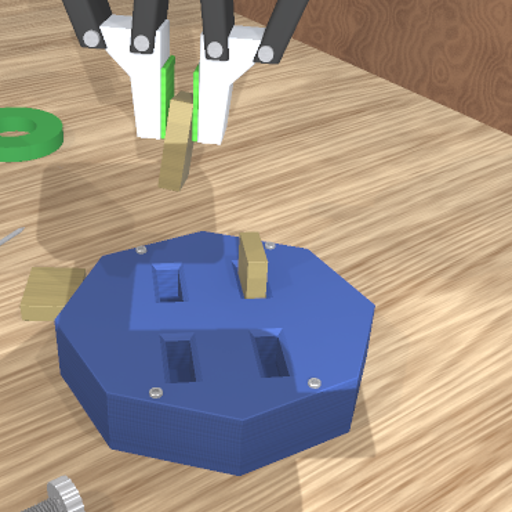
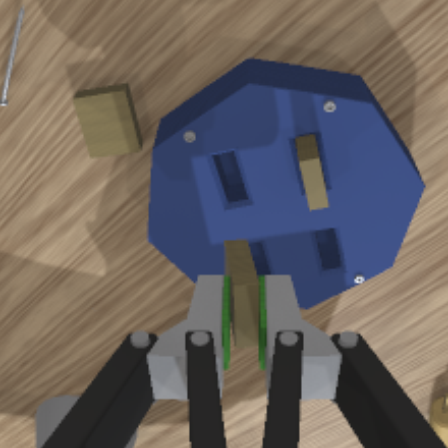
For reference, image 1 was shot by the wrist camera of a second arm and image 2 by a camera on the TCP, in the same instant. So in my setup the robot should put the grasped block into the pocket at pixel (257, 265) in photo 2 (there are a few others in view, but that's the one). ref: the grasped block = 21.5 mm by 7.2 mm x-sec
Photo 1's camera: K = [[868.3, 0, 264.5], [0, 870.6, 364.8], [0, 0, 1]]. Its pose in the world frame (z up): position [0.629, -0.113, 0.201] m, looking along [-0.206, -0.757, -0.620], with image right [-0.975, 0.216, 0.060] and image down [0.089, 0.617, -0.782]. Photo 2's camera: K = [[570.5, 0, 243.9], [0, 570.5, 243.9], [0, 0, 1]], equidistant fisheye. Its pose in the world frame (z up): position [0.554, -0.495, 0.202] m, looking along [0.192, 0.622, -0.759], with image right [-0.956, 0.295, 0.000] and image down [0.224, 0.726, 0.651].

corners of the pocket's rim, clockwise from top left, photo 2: (241, 248), (261, 244), (273, 282), (254, 286)
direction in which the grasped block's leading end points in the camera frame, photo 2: [-0.12, -0.45, 0.89]
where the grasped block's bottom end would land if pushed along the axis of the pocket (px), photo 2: (237, 192)
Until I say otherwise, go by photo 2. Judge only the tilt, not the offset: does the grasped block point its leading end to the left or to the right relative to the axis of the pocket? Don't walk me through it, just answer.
left
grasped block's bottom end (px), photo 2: (236, 269)
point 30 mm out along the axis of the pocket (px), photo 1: (180, 279)
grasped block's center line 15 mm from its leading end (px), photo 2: (241, 293)
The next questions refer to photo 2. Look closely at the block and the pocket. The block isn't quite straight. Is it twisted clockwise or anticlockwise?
clockwise
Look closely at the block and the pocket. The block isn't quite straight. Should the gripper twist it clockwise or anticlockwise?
anticlockwise
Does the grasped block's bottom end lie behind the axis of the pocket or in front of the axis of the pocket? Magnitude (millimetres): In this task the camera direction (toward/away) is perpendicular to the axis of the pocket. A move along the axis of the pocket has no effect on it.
38 mm in front
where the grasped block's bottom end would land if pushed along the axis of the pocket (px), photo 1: (174, 290)
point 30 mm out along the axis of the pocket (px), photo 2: (259, 318)
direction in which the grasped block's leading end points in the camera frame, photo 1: [-0.20, 0.89, 0.42]
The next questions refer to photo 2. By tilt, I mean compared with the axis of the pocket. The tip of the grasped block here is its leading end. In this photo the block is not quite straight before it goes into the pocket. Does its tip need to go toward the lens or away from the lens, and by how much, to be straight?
Toward the lens, 14°
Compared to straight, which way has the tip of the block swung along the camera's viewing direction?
Away from the camera
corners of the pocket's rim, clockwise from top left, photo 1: (165, 337), (189, 335), (196, 378), (170, 379)
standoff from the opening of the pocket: 43 mm
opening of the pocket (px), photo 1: (180, 356)
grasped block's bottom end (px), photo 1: (173, 182)
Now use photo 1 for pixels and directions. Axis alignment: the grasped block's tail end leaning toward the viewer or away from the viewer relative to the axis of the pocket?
away
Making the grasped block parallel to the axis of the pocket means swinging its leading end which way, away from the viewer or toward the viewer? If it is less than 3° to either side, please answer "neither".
away
